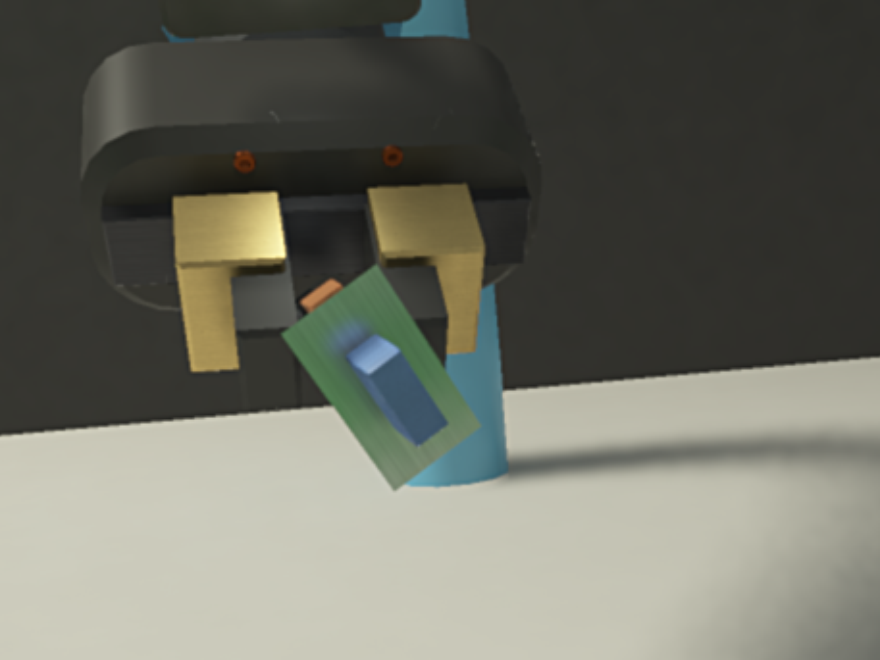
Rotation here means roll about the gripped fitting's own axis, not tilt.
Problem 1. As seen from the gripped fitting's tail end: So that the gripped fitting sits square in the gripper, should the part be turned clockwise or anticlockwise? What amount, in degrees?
Anticlockwise, 31°
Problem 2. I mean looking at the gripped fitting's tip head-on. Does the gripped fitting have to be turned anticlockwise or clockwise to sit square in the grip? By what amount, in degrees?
Clockwise, 31°
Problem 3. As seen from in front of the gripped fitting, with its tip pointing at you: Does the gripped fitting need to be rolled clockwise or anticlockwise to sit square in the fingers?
Clockwise
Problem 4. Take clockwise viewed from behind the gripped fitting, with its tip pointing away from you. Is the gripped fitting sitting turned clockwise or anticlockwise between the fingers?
Clockwise
